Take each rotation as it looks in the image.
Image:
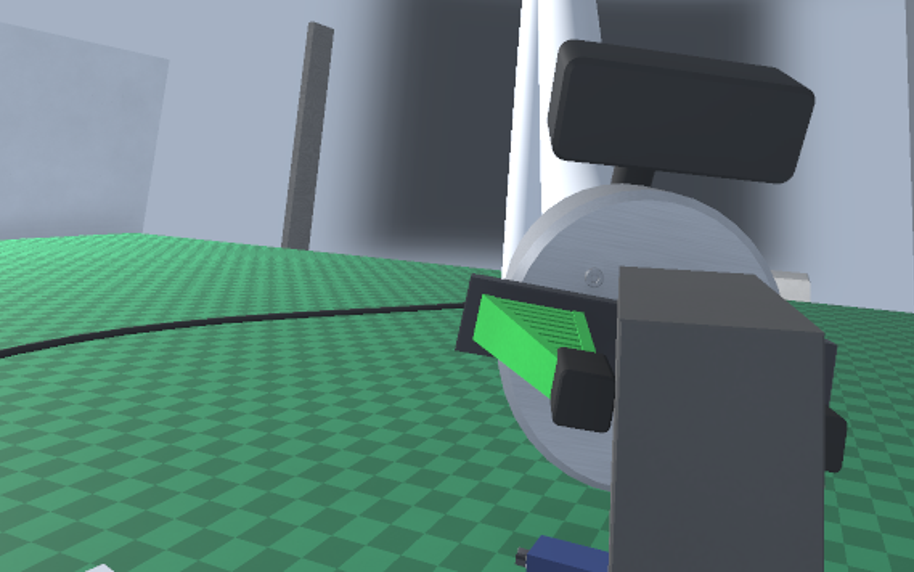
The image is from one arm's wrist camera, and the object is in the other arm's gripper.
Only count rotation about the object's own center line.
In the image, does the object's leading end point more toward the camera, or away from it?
toward
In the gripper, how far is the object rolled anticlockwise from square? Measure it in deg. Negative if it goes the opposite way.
9
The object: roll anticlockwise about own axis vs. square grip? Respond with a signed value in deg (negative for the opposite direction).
9
